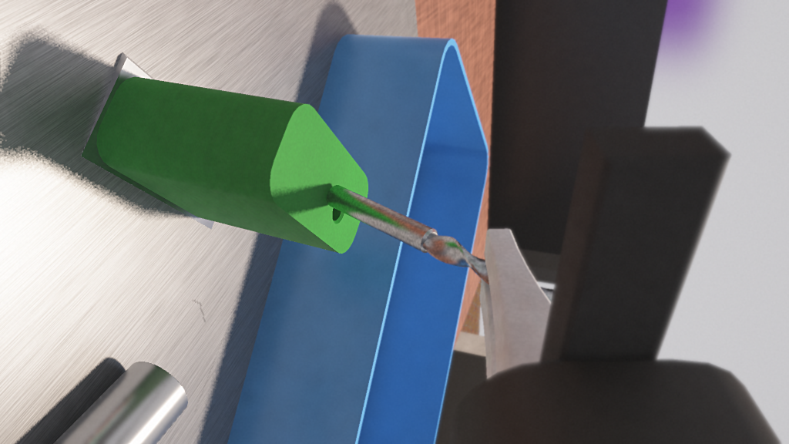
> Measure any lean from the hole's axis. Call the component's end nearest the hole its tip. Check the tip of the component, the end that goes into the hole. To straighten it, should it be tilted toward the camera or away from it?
Toward the camera
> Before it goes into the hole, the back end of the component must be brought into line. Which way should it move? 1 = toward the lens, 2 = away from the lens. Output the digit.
2
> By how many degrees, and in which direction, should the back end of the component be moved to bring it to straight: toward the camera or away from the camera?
18°, away from the camera
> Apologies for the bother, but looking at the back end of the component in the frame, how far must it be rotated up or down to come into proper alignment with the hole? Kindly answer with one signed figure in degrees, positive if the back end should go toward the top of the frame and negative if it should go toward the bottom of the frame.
+10°
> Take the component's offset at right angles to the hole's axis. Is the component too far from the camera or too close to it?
Too close to the camera, by 7.0 mm.
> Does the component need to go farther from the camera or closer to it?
Farther from the camera, by 7.0 mm.
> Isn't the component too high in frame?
Yes
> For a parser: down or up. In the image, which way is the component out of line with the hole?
up
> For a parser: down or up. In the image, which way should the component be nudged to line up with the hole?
down
